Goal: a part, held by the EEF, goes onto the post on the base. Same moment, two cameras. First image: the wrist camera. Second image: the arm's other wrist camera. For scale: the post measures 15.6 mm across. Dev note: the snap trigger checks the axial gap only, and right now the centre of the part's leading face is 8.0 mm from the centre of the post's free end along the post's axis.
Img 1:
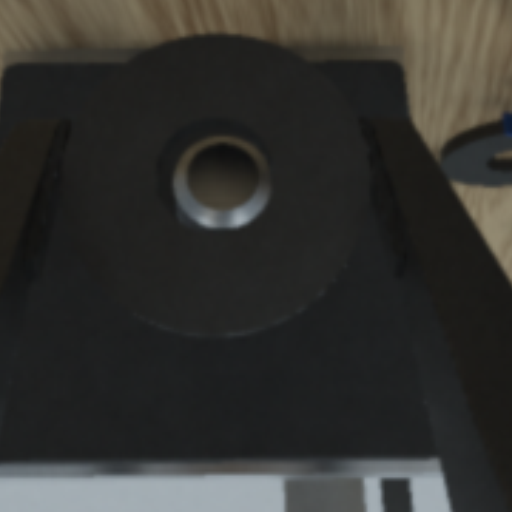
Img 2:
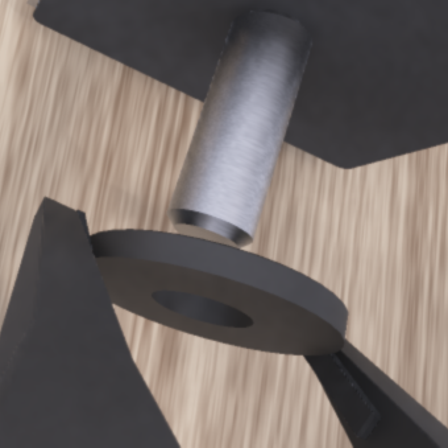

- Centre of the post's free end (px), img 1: (222, 176)
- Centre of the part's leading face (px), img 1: (216, 182)
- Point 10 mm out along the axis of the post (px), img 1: (222, 150)
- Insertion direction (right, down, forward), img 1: [0.00, 0.47, 0.88]
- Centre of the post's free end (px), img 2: (205, 237)
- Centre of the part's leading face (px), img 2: (207, 282)
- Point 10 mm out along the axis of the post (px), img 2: (188, 291)
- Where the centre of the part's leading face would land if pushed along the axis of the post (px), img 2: (221, 237)
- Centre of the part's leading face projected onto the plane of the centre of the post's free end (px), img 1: (216, 201)

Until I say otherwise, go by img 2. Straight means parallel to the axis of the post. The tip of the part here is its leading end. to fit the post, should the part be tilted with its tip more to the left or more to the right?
right

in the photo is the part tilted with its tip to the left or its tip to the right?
left

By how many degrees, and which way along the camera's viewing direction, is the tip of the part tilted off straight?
5° away from the camera

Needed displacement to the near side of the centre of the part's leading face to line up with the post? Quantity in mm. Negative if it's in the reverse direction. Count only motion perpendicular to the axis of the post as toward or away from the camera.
-3

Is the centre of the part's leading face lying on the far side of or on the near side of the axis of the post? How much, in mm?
Near side, 3 mm

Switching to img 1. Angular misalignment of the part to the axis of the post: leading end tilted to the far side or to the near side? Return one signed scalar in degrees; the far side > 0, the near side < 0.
6

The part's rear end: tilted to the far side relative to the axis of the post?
No
